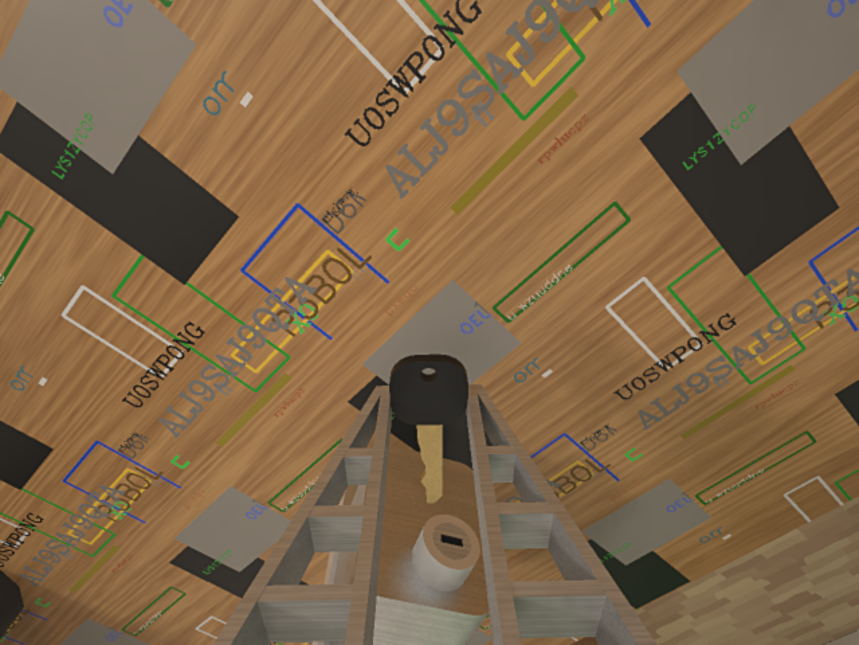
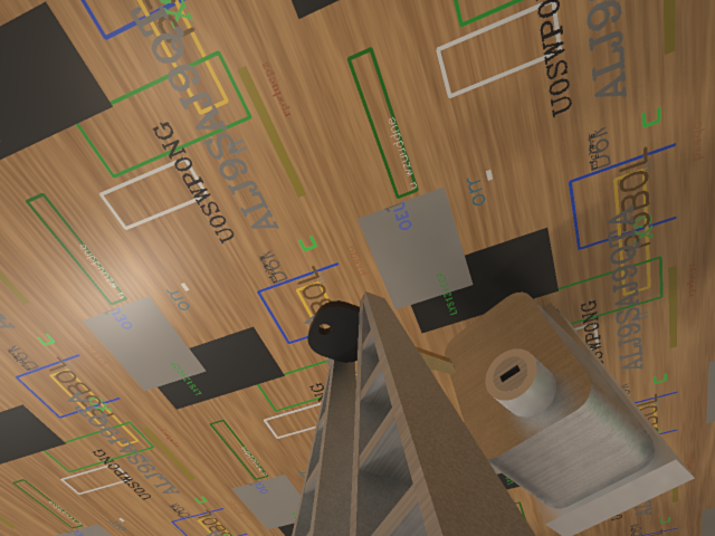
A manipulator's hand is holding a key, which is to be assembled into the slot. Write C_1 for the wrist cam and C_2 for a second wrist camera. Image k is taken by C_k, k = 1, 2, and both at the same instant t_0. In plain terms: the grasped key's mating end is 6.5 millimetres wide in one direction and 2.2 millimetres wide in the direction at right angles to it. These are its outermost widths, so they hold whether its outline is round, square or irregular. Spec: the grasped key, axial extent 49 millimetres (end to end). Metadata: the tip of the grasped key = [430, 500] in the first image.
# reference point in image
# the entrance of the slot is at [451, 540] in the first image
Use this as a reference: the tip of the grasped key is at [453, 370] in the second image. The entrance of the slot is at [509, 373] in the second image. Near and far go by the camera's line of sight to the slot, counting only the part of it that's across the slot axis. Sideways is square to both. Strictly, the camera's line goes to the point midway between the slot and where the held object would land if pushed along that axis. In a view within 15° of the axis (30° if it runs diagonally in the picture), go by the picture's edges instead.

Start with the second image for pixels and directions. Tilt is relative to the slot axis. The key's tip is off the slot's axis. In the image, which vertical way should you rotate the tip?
Down
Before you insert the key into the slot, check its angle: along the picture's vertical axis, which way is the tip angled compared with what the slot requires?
Up
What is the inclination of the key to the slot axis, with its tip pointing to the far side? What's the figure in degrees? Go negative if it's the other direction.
-7
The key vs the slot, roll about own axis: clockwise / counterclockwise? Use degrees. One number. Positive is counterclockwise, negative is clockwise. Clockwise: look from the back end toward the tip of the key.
0
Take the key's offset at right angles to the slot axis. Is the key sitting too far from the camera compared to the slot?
Yes
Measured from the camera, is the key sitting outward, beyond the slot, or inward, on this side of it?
Outward
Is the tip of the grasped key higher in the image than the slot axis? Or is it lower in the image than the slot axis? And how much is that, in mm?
10.9 mm lower
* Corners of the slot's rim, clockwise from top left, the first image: [440, 534], [462, 539], [463, 547], [440, 542]
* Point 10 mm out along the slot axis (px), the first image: [463, 519]
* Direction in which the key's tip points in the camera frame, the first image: [0.01, 0.88, 0.48]
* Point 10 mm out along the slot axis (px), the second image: [491, 357]
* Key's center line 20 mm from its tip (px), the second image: [398, 351]
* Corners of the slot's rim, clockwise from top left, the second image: [499, 376], [517, 364], [520, 370], [502, 382]
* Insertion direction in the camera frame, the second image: [0.72, 0.60, 0.34]
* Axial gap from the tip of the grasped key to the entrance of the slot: 14.1 mm
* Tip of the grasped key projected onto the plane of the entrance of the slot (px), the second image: [480, 392]
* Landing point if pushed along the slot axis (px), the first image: [415, 531]
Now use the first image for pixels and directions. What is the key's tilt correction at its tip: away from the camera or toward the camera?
The tip needs 9° toward the camera.
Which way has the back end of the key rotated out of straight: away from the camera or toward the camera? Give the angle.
Toward the camera, 9°
